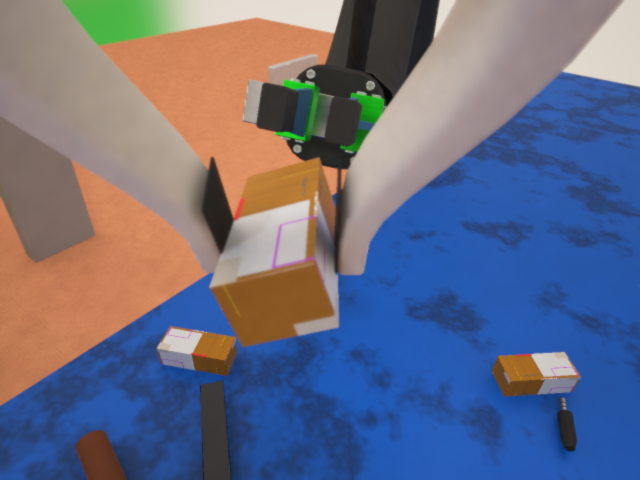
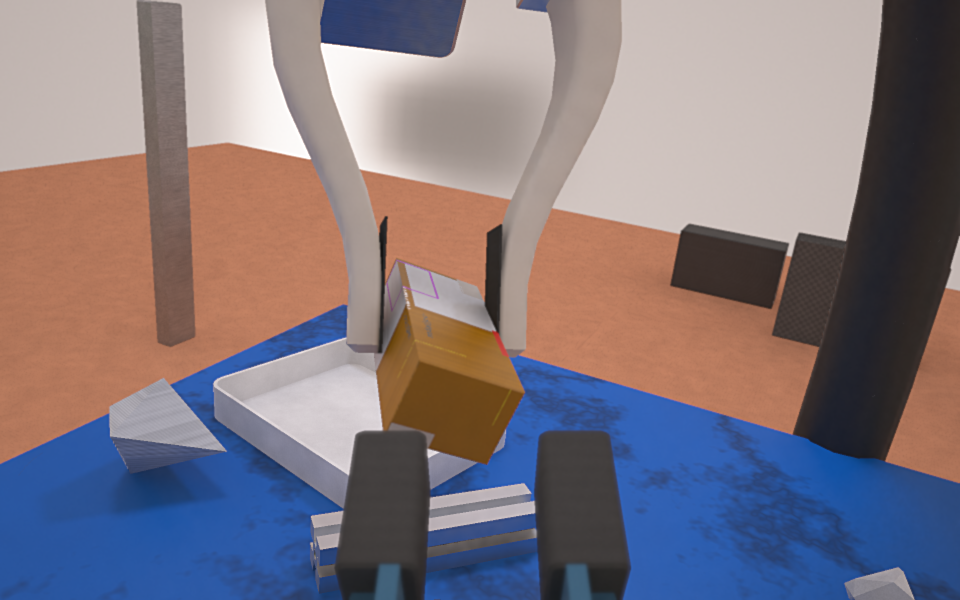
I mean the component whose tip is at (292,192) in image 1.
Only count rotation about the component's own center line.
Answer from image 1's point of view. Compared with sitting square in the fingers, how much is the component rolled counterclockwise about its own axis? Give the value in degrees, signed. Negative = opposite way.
+17.1

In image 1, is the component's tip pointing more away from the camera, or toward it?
Away

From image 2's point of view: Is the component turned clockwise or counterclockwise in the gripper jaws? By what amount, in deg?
Clockwise, 17.1 degrees
